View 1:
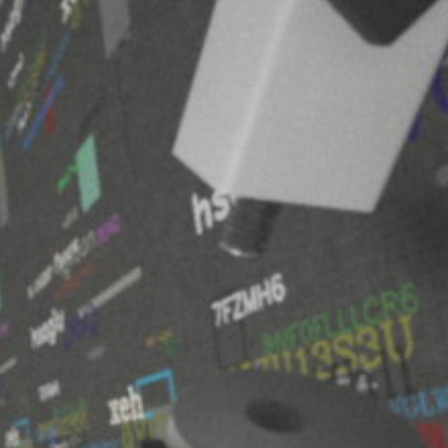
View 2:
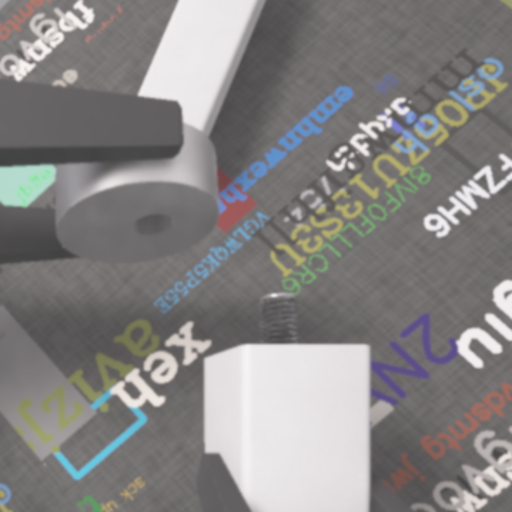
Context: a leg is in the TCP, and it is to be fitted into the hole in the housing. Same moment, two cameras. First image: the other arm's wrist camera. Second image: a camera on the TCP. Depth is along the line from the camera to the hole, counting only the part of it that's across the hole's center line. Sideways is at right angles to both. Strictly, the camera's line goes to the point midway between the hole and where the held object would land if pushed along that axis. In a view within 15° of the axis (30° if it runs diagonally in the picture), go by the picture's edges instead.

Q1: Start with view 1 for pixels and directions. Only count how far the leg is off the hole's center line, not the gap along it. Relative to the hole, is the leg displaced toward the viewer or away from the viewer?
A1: Away from the viewer

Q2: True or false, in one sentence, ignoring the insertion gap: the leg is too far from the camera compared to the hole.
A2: True, it is too far from the camera.

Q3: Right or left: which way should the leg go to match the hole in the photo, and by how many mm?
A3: Right, 14.2 mm

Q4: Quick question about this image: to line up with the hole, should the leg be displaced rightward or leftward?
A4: It should be displaced rightward.

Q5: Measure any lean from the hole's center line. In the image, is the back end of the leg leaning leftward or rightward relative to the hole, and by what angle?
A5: Rightward, 7.0°

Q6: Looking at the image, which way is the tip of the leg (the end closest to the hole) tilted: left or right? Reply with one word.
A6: left
